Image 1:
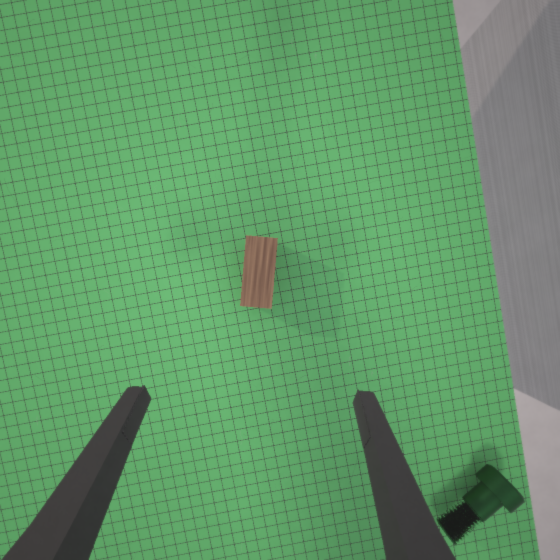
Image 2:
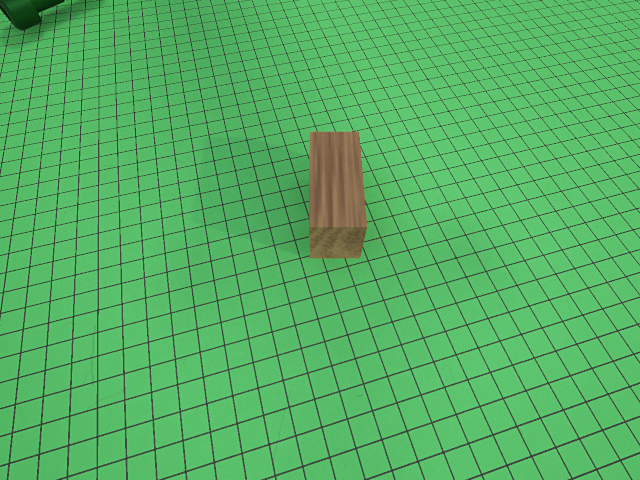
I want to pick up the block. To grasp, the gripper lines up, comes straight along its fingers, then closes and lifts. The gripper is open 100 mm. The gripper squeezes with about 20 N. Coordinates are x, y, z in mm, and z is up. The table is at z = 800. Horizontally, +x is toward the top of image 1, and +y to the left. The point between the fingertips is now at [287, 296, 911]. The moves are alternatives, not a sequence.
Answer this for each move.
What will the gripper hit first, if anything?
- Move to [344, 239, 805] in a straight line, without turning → The block
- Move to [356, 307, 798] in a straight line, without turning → The table
